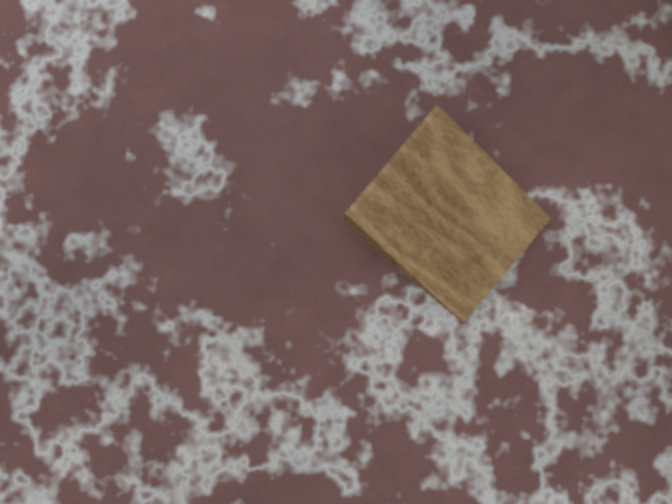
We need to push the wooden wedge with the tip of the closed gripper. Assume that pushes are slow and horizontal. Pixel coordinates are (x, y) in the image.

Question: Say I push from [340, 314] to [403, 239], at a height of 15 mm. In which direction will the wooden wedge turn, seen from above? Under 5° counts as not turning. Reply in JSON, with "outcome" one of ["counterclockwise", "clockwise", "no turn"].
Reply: {"outcome": "no turn"}
